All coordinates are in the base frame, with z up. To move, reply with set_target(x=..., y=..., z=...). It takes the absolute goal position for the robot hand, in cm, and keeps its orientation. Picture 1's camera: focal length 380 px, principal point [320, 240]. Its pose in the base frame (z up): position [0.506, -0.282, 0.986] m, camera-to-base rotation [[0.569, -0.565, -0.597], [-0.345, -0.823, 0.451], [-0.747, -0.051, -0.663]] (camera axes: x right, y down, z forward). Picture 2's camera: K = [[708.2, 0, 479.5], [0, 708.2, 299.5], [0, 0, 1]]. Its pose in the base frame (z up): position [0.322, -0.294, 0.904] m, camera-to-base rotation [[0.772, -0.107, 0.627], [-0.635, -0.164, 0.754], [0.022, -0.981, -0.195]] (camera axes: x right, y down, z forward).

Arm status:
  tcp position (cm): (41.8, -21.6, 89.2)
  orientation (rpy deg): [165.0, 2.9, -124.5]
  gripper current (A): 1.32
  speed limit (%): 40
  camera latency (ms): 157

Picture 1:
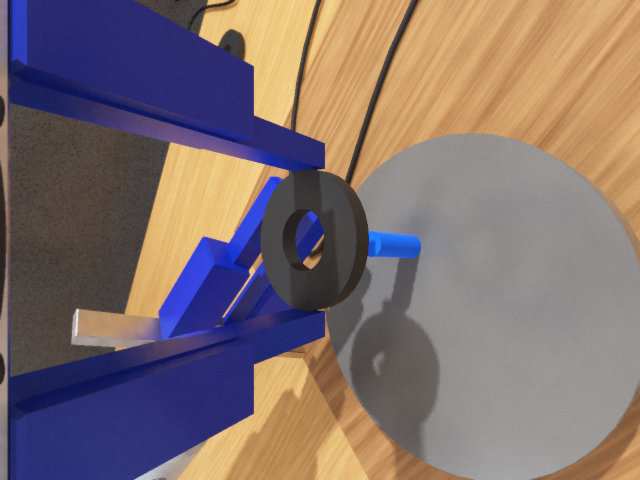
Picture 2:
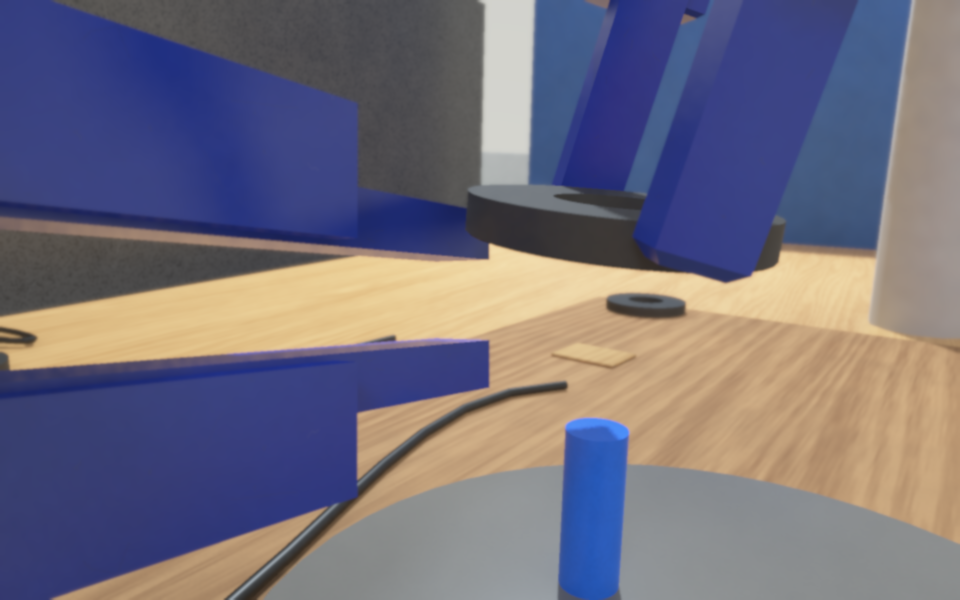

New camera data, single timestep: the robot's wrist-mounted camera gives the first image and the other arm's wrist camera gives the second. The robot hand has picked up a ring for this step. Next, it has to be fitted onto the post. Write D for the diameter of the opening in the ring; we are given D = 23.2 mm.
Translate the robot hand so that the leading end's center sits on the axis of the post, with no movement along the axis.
set_target(x=41.7, y=-21.5, z=89.2)
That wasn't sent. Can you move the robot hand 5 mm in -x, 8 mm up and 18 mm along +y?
set_target(x=41.3, y=-19.8, z=90.0)
